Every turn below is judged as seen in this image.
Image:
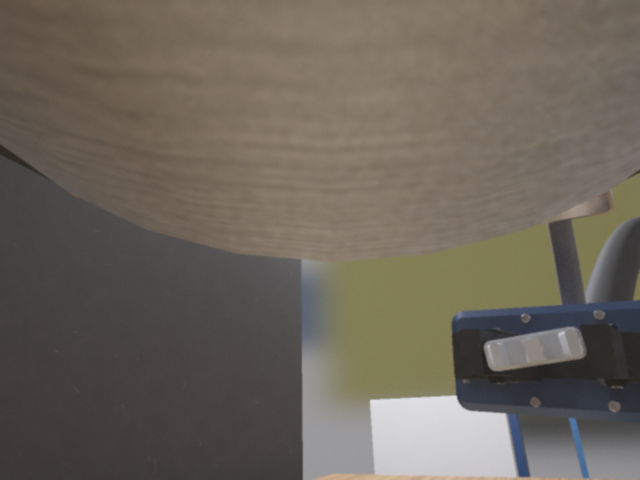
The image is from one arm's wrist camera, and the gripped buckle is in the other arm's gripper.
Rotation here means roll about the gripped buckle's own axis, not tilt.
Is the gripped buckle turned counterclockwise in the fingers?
Yes
